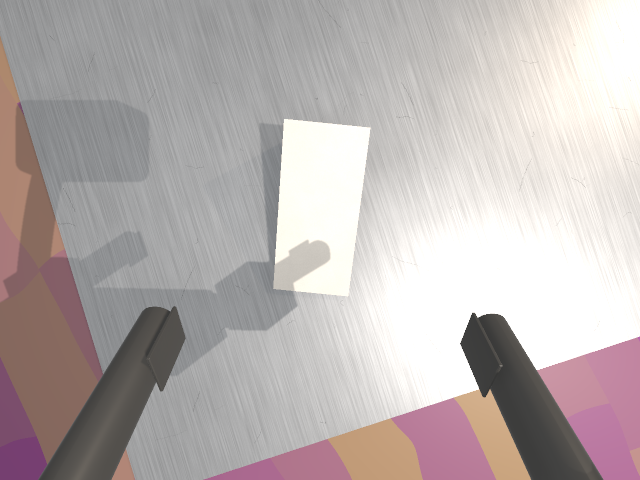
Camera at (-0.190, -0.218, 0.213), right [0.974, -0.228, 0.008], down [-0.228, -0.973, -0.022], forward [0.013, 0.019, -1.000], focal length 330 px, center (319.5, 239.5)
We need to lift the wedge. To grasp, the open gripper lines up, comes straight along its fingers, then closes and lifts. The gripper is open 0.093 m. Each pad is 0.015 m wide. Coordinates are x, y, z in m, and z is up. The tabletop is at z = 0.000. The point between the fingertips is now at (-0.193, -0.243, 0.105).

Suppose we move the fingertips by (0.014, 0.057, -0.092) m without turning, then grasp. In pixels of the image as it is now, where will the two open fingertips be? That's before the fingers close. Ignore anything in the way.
(245, 191) and (397, 194)

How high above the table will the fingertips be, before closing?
0.012 m

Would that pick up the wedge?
Yes

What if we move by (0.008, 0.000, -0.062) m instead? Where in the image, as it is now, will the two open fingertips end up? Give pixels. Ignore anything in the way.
(245, 292) and (426, 295)

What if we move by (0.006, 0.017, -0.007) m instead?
(196, 265) and (463, 271)

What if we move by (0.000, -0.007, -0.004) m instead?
(191, 339) and (464, 344)

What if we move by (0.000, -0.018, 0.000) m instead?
(193, 377) and (478, 382)

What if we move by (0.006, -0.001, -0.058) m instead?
(241, 296) and (426, 300)

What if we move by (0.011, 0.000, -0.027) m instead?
(235, 301) and (462, 305)

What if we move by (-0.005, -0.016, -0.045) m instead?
(219, 336) and (419, 340)
